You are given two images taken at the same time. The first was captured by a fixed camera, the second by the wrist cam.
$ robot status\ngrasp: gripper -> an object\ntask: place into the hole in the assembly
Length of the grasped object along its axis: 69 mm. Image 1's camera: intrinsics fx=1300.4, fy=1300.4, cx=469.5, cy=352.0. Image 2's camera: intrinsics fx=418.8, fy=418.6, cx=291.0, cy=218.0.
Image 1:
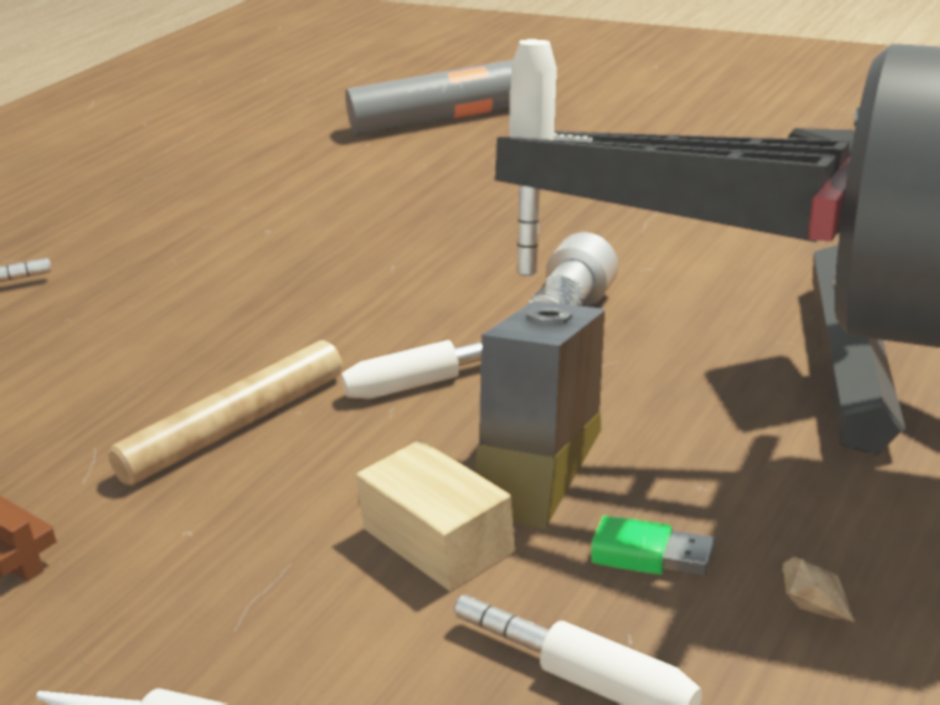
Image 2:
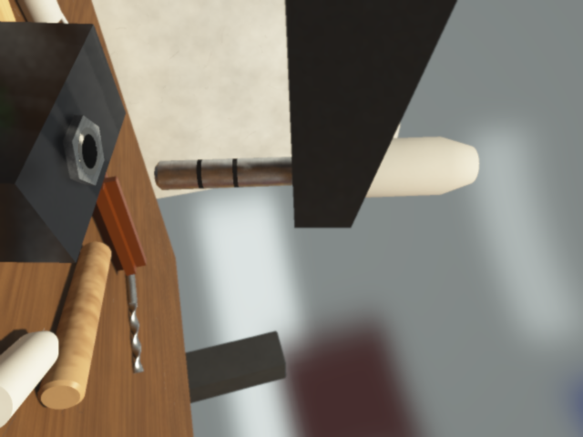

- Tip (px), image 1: (526, 274)
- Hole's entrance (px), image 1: (548, 313)
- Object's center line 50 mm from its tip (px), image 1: (532, 109)
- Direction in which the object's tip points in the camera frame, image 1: [-0.02, 0.94, 0.35]
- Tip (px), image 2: (157, 175)
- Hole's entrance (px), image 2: (89, 151)
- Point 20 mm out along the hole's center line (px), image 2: (190, 153)
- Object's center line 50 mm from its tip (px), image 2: (385, 167)
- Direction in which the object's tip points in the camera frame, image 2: [-1.00, 0.04, -0.05]
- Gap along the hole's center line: 11.6 mm
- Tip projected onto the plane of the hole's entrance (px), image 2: (102, 174)
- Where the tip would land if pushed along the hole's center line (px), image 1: (525, 311)
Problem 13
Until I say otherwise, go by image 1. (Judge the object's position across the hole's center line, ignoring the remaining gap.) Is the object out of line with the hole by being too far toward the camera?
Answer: No
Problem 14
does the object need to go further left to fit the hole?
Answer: no
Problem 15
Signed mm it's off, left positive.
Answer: 7.2 mm
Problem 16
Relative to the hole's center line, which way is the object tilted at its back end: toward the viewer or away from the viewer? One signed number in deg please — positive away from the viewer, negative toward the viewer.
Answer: -3
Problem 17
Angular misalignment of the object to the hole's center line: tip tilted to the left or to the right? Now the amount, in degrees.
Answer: 0 deg
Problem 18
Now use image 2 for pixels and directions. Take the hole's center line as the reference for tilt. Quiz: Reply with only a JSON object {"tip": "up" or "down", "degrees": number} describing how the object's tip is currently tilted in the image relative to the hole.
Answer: {"tip": "down", "degrees": 3}
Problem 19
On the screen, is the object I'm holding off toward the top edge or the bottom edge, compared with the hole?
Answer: bottom
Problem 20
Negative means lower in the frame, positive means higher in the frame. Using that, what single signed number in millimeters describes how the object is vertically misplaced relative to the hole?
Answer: -4.7 mm
